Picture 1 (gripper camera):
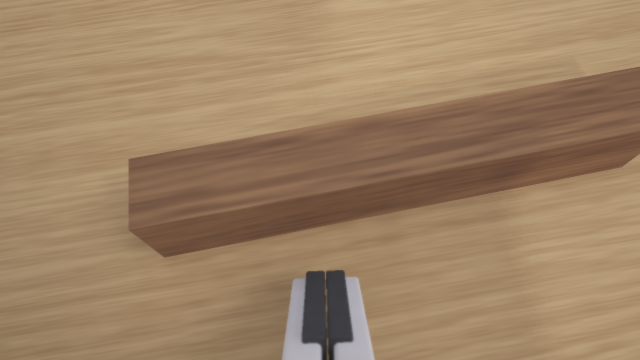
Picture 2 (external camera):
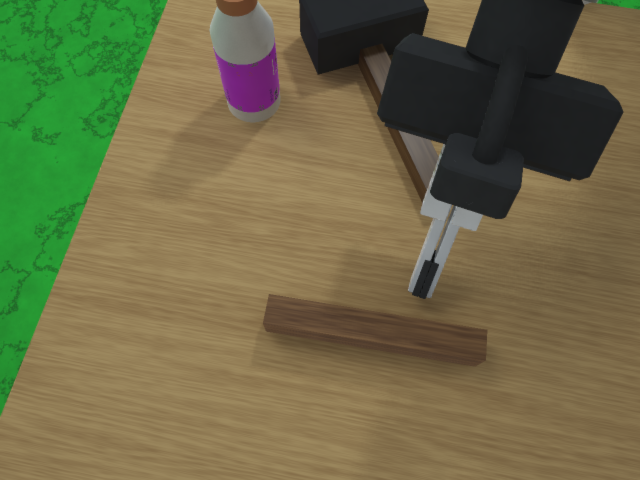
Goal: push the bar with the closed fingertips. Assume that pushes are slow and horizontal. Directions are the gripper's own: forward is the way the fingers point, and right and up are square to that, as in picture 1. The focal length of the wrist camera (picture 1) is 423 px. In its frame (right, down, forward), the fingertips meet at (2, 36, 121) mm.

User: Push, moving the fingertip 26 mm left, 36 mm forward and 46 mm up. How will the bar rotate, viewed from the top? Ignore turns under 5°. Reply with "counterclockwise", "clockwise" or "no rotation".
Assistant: clockwise
